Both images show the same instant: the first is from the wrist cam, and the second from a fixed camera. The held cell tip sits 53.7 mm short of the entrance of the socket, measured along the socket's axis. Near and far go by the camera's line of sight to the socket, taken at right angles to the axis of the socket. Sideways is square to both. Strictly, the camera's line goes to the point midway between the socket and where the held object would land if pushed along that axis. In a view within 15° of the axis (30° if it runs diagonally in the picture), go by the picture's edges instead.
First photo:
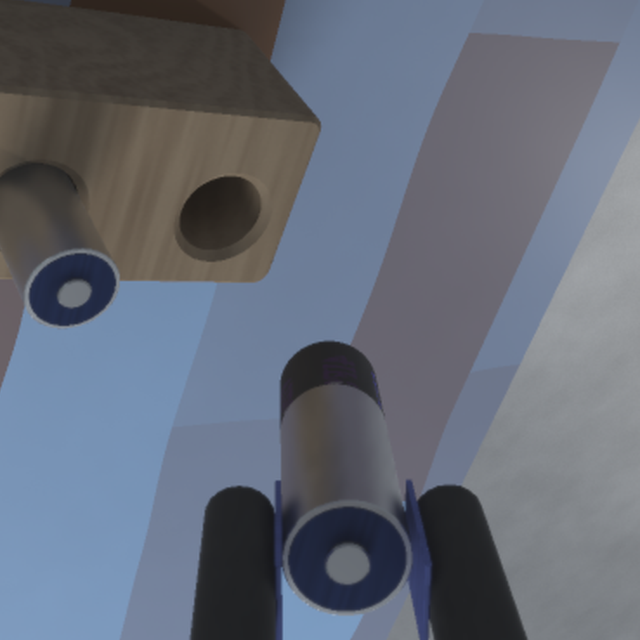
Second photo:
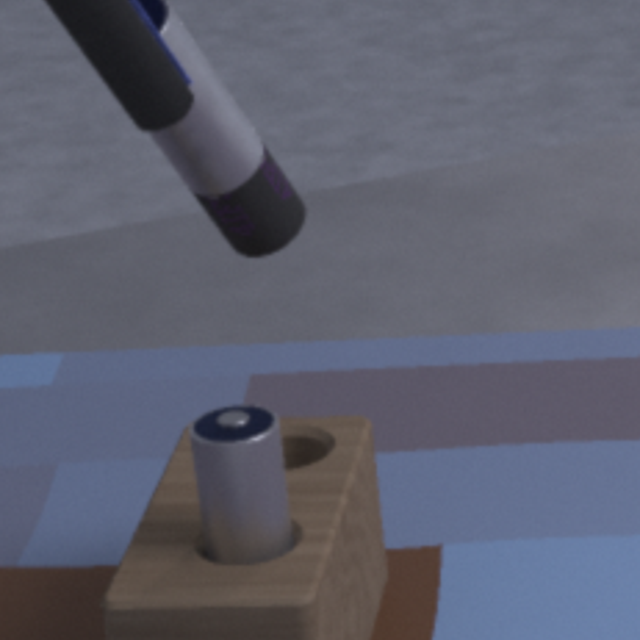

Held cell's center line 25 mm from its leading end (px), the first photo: (334, 440)
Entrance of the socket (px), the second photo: (284, 447)

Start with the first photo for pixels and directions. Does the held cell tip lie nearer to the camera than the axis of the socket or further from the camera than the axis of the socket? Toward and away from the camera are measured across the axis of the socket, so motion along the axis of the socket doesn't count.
Further

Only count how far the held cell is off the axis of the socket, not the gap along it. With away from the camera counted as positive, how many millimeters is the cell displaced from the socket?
2 mm
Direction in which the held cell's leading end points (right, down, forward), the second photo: [0.29, 0.56, 0.78]
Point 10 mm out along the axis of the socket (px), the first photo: (241, 244)

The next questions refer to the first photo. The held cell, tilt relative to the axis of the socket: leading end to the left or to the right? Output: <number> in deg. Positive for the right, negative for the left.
9.7

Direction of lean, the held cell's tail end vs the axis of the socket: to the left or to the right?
Left
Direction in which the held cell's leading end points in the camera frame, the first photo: [-0.01, -0.35, 0.94]
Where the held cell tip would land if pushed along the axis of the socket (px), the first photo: (223, 226)
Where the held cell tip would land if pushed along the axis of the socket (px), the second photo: (294, 446)
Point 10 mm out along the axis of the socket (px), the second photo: (279, 407)
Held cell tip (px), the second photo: (267, 224)

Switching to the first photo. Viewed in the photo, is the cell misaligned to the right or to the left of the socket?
Left
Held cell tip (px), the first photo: (328, 385)
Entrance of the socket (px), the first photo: (223, 218)
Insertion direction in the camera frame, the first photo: [-0.41, -0.63, 0.66]

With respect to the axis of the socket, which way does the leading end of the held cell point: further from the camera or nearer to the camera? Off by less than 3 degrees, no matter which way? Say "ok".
Further

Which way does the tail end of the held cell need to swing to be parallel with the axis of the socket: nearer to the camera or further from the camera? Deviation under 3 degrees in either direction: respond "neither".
Further

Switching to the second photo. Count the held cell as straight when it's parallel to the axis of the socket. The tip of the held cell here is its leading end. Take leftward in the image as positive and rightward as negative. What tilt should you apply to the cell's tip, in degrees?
20.2°

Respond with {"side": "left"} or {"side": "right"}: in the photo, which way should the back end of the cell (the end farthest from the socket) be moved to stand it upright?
{"side": "right"}

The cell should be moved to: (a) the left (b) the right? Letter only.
a

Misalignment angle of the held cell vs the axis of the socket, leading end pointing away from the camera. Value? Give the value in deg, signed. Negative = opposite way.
25.6
